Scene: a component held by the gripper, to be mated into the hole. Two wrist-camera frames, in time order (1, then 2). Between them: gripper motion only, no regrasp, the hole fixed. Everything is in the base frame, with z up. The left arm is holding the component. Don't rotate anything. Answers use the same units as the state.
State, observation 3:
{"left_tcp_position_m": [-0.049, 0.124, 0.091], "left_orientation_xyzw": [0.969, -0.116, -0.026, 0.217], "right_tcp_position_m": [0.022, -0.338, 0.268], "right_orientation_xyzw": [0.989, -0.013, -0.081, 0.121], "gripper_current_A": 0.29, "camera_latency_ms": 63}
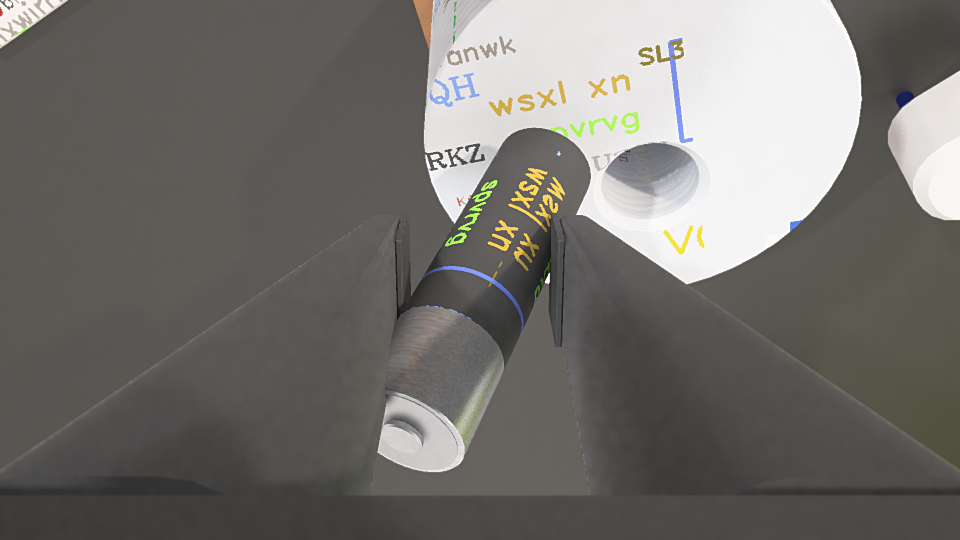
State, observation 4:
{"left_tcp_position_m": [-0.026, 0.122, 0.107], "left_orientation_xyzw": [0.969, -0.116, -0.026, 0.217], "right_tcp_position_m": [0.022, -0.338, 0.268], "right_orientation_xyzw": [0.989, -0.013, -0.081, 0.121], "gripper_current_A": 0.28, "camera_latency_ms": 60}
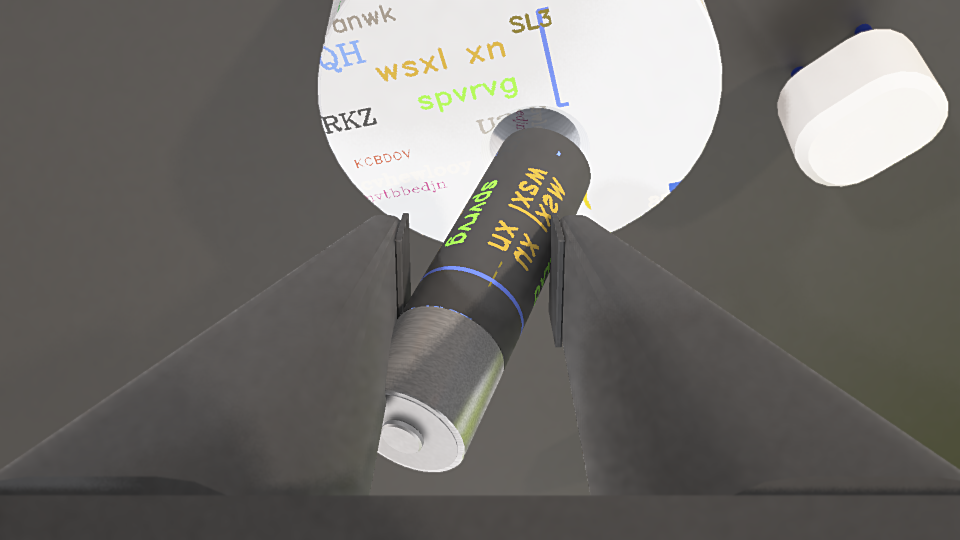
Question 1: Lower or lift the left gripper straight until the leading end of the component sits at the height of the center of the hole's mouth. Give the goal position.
[-0.026, 0.122, 0.082]
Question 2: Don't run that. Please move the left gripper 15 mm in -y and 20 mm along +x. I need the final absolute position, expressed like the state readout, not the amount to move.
[-0.006, 0.107, 0.107]
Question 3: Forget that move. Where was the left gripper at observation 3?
[-0.049, 0.124, 0.091]
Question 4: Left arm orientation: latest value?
[0.969, -0.116, -0.026, 0.217]
